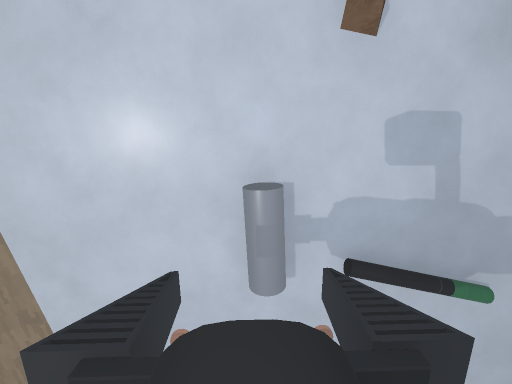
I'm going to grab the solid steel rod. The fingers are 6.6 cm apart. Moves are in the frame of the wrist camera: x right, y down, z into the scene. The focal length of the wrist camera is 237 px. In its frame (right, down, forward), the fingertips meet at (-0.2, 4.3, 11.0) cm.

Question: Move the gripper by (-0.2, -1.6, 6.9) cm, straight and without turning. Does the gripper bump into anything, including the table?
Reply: No.

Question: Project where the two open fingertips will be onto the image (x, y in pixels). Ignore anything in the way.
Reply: (206, 229) and (294, 227)

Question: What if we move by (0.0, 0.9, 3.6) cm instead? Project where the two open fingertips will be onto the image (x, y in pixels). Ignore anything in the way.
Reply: (198, 277) and (306, 274)

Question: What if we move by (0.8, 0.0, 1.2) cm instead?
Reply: (203, 277) and (331, 274)
